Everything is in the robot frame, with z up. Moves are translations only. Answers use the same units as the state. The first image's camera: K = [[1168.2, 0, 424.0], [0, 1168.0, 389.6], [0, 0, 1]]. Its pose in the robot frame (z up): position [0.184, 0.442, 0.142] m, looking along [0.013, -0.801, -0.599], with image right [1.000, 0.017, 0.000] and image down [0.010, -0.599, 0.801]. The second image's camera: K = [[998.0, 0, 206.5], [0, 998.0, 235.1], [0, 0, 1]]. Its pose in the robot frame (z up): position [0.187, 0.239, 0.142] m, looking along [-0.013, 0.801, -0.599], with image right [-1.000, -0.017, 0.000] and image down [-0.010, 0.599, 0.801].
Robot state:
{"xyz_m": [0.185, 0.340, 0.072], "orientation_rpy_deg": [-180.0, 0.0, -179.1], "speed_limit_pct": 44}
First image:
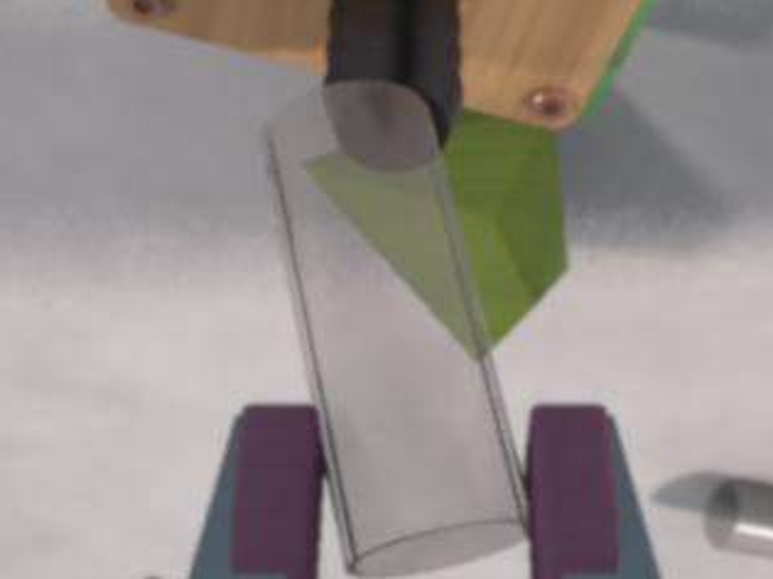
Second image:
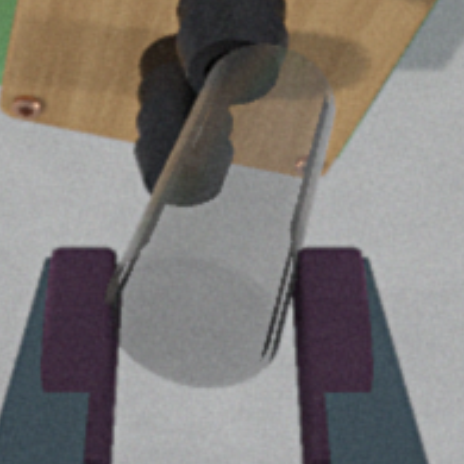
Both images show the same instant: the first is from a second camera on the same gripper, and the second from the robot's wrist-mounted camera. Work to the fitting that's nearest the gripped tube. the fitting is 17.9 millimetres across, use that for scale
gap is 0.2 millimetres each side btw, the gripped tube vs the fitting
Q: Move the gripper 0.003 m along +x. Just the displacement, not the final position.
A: [0.003, 0.000, 0.000]

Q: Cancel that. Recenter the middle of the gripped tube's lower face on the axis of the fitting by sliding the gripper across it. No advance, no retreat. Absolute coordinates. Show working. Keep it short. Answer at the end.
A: Now at [0.185, 0.340, 0.072]
Move by [0.006, -0.003, 0.000]
x: 0.185 + 0.006 = 0.191
y: 0.340 - 0.003 = 0.337
z: 0.072 + 0.000 = 0.072
Final answer: [0.191, 0.337, 0.072]
